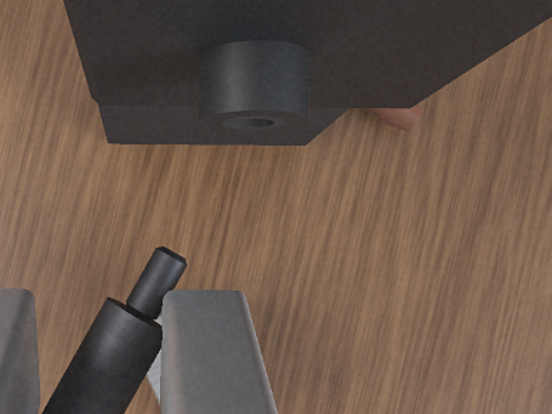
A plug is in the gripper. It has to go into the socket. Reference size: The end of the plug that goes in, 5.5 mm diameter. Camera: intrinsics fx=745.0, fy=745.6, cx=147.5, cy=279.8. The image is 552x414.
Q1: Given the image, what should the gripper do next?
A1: Tilt the plug's back end 29.2 degrees right, pivoting on its tip. Shift the plug 12 mm right and 1 mm closer to the camera. Then push it straight in.
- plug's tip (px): [174, 252]
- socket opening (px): [253, 122]
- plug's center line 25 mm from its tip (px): [93, 394]
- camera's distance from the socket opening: 11.4 cm
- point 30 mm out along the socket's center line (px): [251, 324]
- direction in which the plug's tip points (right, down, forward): [0.49, -0.87, -0.04]

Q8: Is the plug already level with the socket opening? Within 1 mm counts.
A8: no
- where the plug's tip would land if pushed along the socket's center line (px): [175, 125]
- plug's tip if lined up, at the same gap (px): [252, 252]
